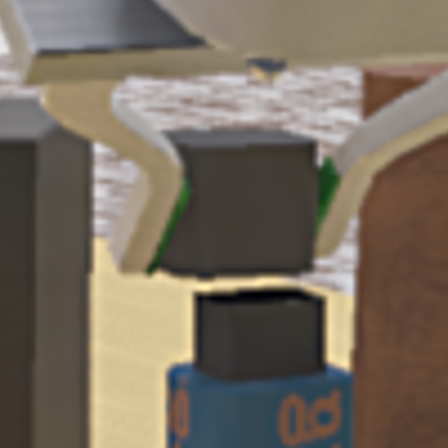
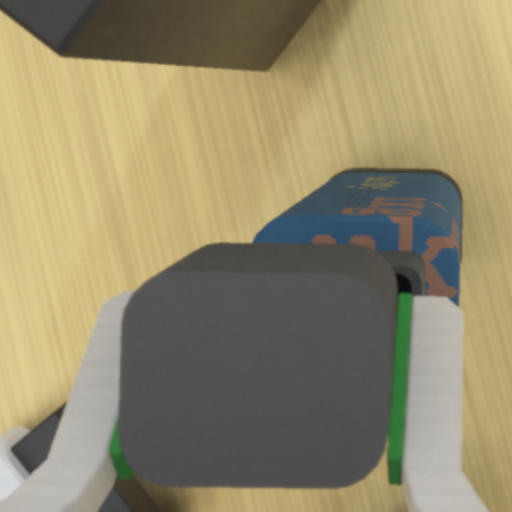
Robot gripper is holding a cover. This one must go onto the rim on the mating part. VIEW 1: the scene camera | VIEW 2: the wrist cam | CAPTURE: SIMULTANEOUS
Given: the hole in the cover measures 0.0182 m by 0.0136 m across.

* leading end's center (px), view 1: [228, 268]
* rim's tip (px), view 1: [260, 295]
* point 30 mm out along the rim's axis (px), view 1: [261, 73]
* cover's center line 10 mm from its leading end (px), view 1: [230, 194]
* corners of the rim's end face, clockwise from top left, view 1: [188, 291], [292, 283], [332, 298], [226, 307]
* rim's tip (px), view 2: [340, 323]
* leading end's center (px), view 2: [285, 331]
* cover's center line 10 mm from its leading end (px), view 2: [269, 356]
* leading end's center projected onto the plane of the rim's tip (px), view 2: [292, 322]
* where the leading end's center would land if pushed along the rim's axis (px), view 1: [228, 297]

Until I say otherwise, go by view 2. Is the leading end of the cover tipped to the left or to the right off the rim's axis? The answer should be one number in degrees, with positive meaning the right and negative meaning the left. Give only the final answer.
-2

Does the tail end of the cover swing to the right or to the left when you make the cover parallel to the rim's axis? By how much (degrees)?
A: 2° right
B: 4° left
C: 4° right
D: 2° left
D

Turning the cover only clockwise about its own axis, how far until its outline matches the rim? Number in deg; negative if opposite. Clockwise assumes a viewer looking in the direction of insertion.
0

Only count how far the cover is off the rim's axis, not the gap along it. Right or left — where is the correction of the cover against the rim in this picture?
Right
